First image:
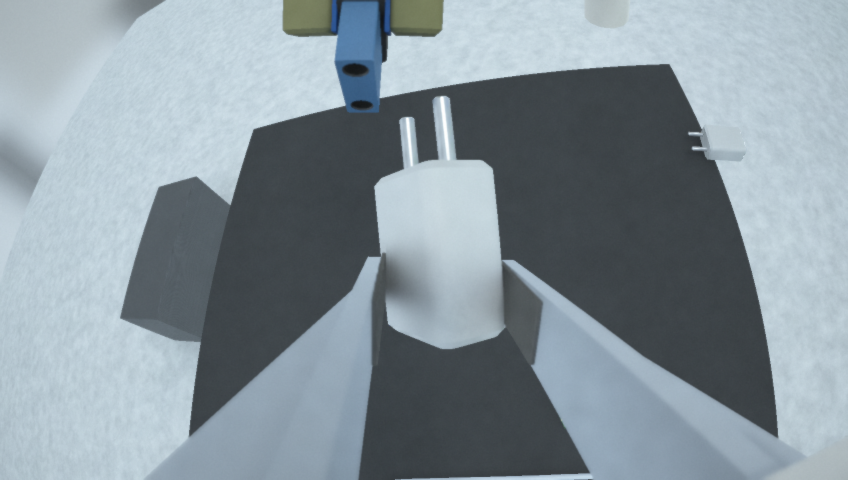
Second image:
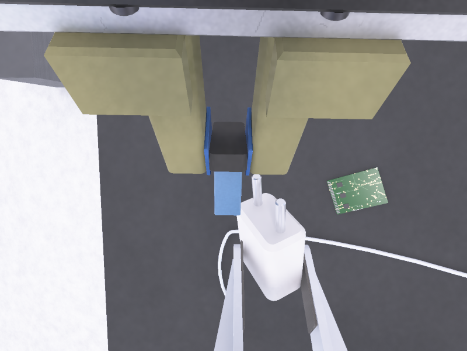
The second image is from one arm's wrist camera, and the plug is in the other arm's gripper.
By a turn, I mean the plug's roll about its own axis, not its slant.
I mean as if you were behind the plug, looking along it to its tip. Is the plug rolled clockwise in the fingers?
yes
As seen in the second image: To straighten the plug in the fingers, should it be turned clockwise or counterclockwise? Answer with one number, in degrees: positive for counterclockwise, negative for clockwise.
-25.9
